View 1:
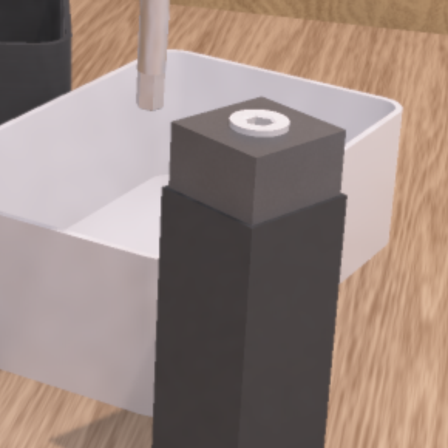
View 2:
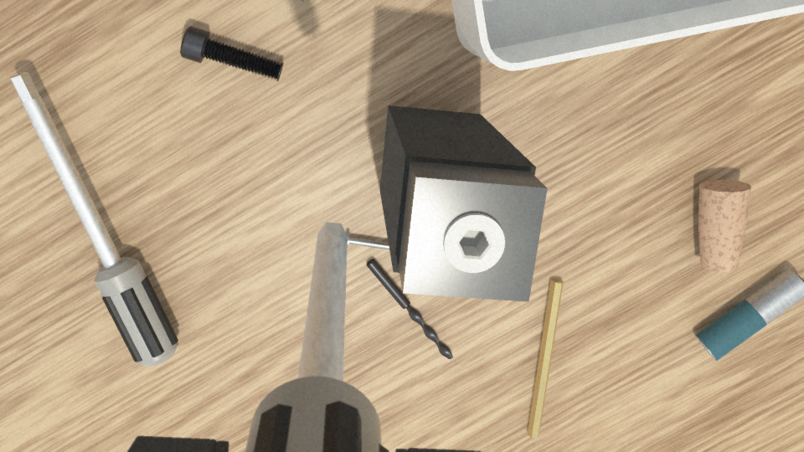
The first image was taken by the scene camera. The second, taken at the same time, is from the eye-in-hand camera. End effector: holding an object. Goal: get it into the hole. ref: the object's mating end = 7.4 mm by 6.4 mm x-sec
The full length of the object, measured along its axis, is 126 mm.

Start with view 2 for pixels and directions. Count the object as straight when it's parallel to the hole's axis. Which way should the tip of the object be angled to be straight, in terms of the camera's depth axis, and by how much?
Away from the camera, 2°
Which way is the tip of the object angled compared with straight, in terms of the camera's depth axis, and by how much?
Toward the camera, 2°
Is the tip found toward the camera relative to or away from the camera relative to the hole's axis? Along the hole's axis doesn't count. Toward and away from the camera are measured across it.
Toward
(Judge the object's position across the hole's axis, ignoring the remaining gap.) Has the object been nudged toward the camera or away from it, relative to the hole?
Toward it
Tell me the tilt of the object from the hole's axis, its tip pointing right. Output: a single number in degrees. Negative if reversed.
1
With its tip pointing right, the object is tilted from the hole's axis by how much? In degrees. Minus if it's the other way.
1
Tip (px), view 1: [149, 106]
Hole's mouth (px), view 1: [259, 119]
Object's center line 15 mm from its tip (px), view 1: [152, 51]
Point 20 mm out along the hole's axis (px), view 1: [264, 49]
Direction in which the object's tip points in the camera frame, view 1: [-0.10, 0.86, 0.50]
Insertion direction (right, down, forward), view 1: [-0.08, 0.88, 0.47]
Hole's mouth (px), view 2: [474, 244]
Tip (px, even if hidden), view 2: [332, 234]
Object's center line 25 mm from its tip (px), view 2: [329, 273]
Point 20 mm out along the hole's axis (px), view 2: [487, 270]
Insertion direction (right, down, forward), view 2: [-0.07, -0.30, 0.95]
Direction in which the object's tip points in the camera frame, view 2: [-0.06, -0.33, 0.94]
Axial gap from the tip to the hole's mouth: 10.9 mm
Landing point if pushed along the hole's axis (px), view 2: [333, 221]
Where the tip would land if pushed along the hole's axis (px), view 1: [148, 146]
